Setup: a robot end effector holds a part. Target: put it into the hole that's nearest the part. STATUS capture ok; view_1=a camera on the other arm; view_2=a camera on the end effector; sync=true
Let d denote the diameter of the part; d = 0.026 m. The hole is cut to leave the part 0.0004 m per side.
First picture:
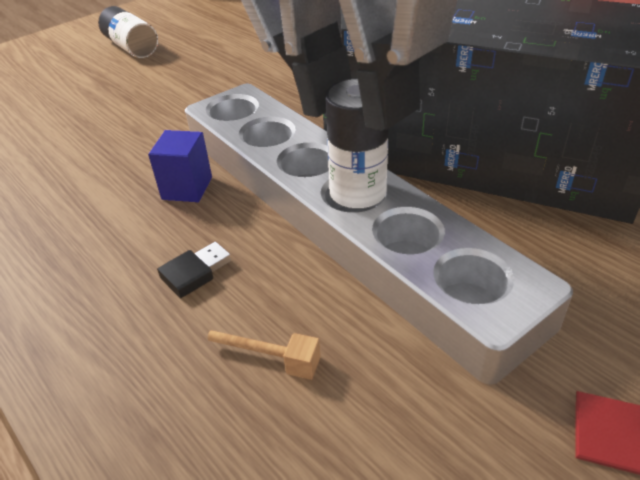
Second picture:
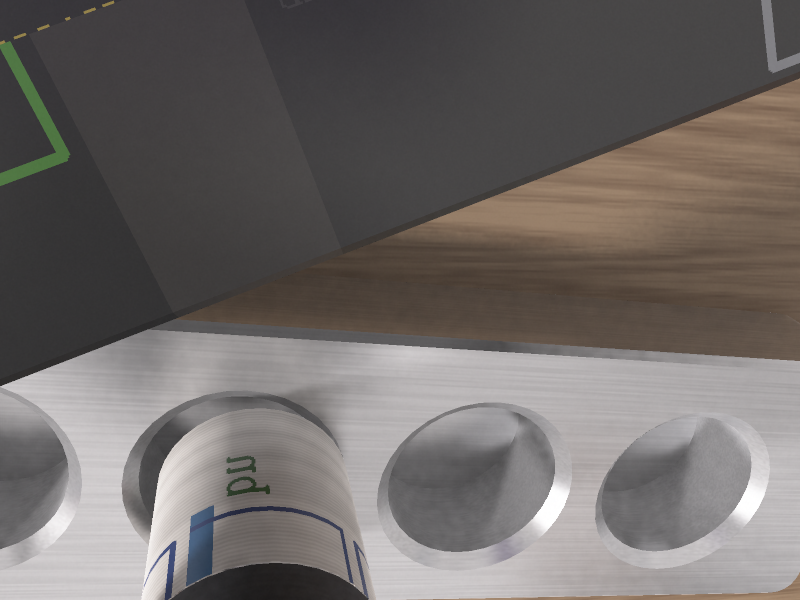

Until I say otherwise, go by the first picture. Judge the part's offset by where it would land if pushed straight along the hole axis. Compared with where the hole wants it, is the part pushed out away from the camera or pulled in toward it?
Pulled in
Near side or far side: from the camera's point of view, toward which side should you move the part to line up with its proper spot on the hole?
Far side
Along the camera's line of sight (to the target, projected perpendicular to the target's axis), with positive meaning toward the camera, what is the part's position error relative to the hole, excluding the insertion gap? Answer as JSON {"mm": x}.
{"mm": 1.3}
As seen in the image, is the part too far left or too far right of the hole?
Too far right
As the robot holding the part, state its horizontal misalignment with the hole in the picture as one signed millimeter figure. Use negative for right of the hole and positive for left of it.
-2.1 mm
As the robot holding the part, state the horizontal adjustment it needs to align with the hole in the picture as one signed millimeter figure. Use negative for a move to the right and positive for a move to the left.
+2.1 mm
